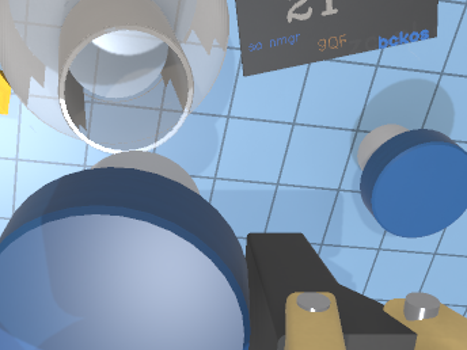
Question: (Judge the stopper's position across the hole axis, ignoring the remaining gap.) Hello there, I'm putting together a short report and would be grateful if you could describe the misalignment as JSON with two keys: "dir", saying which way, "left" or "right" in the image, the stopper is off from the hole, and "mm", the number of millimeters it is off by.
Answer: {"dir": "left", "mm": 2.9}

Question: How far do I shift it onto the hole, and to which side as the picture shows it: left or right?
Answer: 2.9 mm to the right

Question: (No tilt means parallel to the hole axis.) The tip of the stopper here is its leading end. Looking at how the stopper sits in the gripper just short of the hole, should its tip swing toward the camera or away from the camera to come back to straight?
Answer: Its tip should swing 3° toward the camera.

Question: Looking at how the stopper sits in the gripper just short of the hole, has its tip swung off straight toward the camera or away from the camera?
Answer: Its tip has swung 3° away from the camera.

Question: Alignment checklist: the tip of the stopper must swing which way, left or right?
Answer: left

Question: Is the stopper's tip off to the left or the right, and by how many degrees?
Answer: The right, 11°

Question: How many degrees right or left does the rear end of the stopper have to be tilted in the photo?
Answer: 11° right.

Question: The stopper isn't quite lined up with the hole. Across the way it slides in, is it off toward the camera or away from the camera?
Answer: away

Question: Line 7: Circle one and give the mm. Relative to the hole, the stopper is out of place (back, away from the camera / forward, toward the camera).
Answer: Back, away from the camera, 9.7 mm

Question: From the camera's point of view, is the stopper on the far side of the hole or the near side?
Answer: The far side
